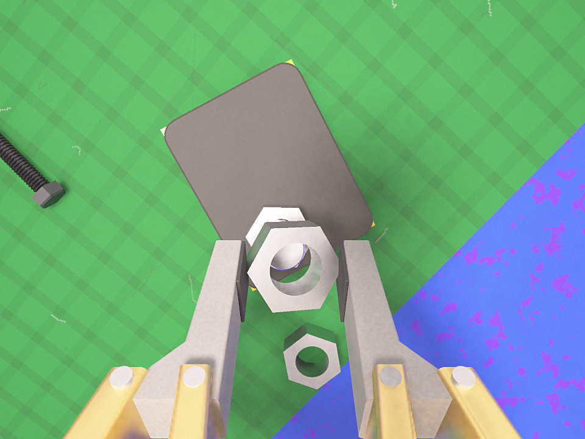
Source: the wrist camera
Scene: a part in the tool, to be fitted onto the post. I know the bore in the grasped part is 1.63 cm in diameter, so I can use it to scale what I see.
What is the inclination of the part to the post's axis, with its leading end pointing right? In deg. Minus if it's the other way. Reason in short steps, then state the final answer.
Leading end at [287, 259]
10 mm back along its center line: [293, 266]
If it were straight, that would be at [289, 266]
The difference has a component of 4.5 px right
At about 3.23 px/mm, that's 4.5 / 3.23 = 1.4 mm
Its tail end leans asin(1.4 / 10) = 8° that way, so its leading end points left
Answer: -8
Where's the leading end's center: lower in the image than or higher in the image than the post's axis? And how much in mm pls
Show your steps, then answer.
Leading end at [287, 259], post at [283, 249]
Gap along the axis ≈ 13.3 mm
Pushed straight on, it lands at [285, 251]
Its miss has a component of 1.2 px down in the image
Scale that way ≈ 2.7 px/mm
Offset = 1.2 / 2.7 = 0.4 mm
Answer: Lower, 0.4 mm
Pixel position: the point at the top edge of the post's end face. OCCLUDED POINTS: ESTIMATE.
[283, 230]
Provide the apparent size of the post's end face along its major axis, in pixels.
40 px
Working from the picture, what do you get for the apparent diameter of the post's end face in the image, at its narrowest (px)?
39 px
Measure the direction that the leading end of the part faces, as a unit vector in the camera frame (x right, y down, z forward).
[-0.21, -0.14, 0.97]
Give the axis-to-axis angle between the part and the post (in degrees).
8 degrees
